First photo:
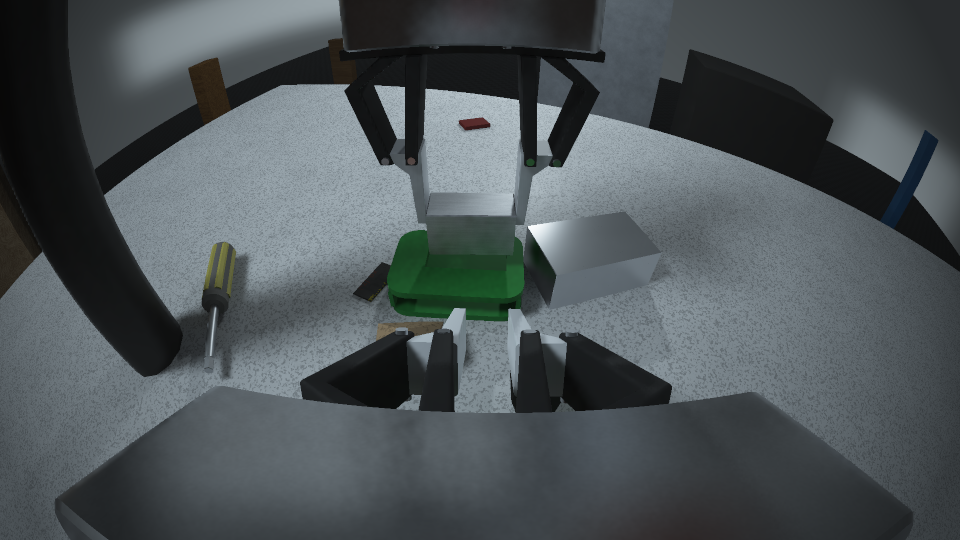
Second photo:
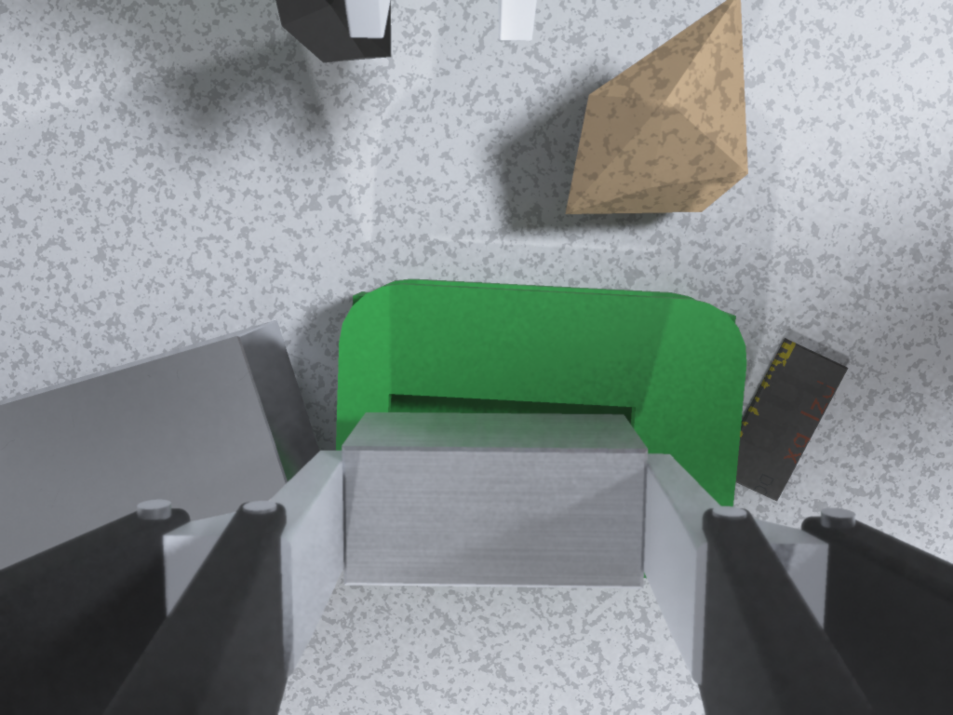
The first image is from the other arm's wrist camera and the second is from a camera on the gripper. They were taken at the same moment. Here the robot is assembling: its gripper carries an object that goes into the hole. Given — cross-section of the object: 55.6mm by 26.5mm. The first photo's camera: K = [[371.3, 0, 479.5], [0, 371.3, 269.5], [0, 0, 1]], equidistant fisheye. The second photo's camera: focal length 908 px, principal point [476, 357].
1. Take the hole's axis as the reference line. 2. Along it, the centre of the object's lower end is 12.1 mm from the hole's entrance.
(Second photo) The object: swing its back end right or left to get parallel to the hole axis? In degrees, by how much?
0°
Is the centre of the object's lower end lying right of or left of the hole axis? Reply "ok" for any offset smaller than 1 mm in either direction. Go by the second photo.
Left
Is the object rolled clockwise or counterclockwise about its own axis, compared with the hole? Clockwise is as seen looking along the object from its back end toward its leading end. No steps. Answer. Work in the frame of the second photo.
Counterclockwise
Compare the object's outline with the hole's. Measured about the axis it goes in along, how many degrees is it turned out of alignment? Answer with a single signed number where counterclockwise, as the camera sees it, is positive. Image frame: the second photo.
+3 degrees
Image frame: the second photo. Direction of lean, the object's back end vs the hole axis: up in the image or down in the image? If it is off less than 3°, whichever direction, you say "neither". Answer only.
neither
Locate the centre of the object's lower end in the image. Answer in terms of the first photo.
[471, 242]
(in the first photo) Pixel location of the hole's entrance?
[466, 255]
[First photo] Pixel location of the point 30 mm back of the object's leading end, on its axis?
[471, 206]
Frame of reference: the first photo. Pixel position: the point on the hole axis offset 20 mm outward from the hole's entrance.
[466, 233]
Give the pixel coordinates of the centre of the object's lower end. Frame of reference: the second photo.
[493, 472]
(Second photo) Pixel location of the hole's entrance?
[508, 458]
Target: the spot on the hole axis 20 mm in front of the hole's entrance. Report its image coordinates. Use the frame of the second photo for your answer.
[509, 482]
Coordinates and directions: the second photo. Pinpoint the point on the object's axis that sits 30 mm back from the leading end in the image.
[493, 514]
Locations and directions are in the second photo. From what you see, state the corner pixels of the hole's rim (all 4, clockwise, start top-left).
[388, 393], [635, 407], [626, 523], [384, 509]
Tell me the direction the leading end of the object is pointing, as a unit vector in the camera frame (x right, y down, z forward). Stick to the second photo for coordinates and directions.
[0.02, -0.14, 0.99]
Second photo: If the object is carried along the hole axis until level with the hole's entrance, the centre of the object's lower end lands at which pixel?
[494, 458]
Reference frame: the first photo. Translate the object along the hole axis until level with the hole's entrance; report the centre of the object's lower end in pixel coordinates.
[471, 255]
